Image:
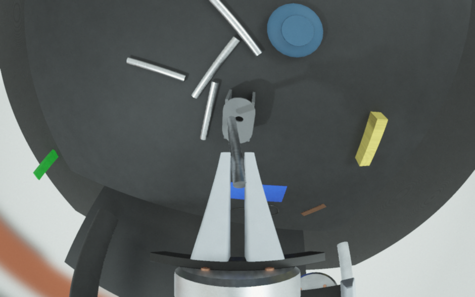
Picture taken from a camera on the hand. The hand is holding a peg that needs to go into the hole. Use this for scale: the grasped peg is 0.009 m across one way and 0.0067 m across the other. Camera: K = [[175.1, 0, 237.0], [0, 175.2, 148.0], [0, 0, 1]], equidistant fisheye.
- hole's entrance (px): (239, 119)
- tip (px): (231, 119)
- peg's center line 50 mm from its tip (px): (235, 150)
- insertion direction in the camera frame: [0.11, -0.63, 0.77]
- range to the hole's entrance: 18.7 cm
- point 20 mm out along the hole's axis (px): (237, 129)
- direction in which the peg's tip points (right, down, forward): [-0.09, -0.61, 0.79]
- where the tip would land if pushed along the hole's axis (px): (232, 114)
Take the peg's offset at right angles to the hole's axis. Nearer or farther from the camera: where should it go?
farther
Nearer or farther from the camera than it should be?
nearer
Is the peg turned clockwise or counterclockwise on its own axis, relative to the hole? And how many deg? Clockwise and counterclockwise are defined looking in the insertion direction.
Can't tell exactly from this view: probably between 5° clockwise and 27° counterclockwise. I'd look again from closer, or from another side.
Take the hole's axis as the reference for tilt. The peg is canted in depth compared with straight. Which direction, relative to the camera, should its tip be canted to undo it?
Toward the camera
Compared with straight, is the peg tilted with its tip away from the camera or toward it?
It's tilted with its tip away from the camera.
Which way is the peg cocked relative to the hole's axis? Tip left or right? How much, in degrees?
left, 11°
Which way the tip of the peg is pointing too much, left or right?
It points too much to the left.
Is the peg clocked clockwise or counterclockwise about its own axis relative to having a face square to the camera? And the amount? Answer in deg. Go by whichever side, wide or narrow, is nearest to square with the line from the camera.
Unclear from this view: probably between 25° clockwise and 8° counterclockwise. A closer look or another angle would help.
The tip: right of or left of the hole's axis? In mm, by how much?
left, 7.9 mm
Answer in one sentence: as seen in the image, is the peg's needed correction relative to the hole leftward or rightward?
Its needed correction is rightward.
